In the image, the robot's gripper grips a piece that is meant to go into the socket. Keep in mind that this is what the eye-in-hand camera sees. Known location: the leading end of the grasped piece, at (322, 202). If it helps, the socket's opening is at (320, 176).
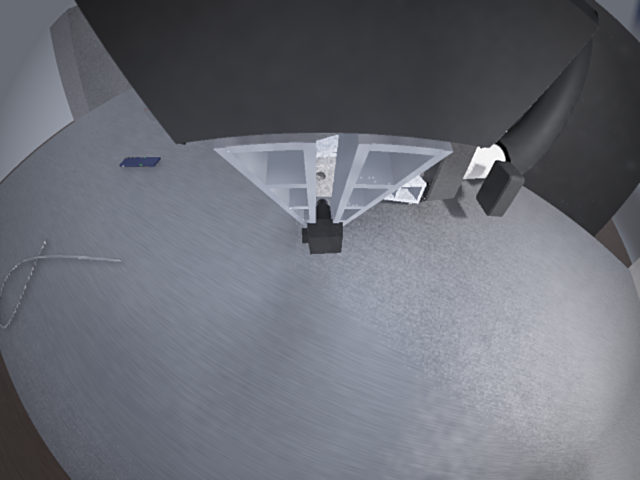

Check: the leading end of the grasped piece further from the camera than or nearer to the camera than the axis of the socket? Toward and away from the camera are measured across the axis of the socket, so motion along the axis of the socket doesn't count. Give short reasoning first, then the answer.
Tip at (322, 202), socket at (320, 176)
Gap along the axis ≈ 26.9 mm
Pushed straight in, it lands at (318, 179)
Its miss has a component of 2.6 px further from the camera
Scale that way ≈ 1.08 px/mm
Offset = 2.6 / 1.08 = 2.4 mm
Answer: Further
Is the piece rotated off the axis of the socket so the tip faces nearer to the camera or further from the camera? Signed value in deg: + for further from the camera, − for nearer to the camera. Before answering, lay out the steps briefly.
Tip at (322, 202)
30 mm back along its center line: (325, 236)
If it were straight, that would be at (326, 236)
The difference has a component of 0.3 px nearer to the camera
At about 1.11 px/mm, that's 0.3 / 1.11 = 0.3 mm
Its rear end leans asin(0.3 / 30) = 1° that way, so its tip points further from the camera
Answer: 1
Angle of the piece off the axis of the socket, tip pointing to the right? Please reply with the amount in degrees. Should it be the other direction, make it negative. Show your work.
Tip at (322, 202)
30 mm back along its center line: (325, 236)
If it were straight, that would be at (326, 236)
The difference has a component of 1.6 px to the left
At about 1.71 px/mm, that's 1.6 / 1.71 = 0.9 mm
Its rear end leans asin(0.9 / 30) = 2° that way, so its tip points to the right
Answer: 2
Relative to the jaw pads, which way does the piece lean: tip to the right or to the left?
Left
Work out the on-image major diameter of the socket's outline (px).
11 px
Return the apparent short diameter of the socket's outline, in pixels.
9 px
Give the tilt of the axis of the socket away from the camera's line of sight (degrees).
36 degrees
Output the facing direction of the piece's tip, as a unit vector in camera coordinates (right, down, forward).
[-0.06, -0.76, 0.65]
